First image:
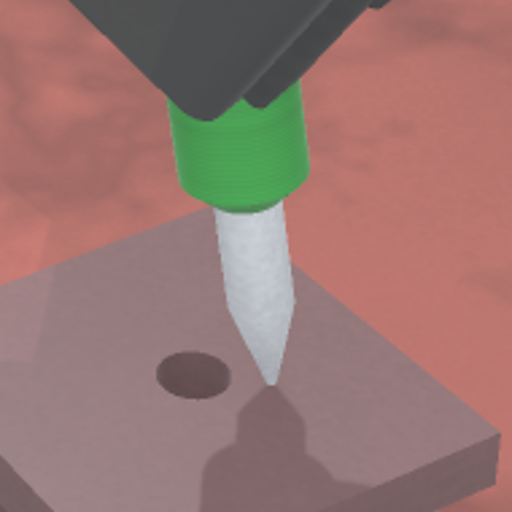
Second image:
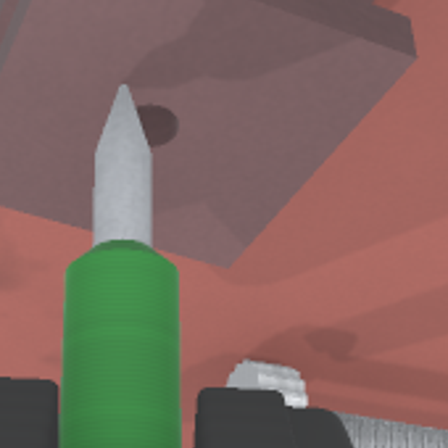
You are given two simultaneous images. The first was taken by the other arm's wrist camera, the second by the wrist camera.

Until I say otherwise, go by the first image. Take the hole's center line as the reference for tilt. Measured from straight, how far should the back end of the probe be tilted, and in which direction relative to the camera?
3°, toward the camera
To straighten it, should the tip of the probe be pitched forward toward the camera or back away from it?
The tip should be pitched back away from the camera.
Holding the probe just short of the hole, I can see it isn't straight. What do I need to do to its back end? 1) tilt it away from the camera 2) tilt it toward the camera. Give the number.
2
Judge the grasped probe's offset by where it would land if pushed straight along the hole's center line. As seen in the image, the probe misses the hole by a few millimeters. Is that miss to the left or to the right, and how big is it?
To the right, 5.8 mm
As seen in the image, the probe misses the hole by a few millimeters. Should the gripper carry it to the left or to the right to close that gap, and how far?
To the left, 5.8 mm
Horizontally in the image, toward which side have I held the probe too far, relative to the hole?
The right.
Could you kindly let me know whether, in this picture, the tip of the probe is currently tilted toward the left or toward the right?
The tip is tilted toward the right.
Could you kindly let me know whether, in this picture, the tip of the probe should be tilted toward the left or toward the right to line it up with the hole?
The tip should be tilted toward the left.
